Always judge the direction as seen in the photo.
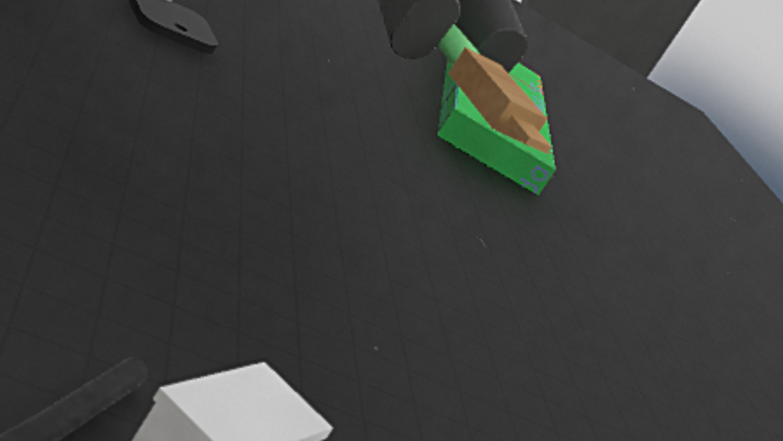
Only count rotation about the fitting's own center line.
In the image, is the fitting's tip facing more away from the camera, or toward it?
toward
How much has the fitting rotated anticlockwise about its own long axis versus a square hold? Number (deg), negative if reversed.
0
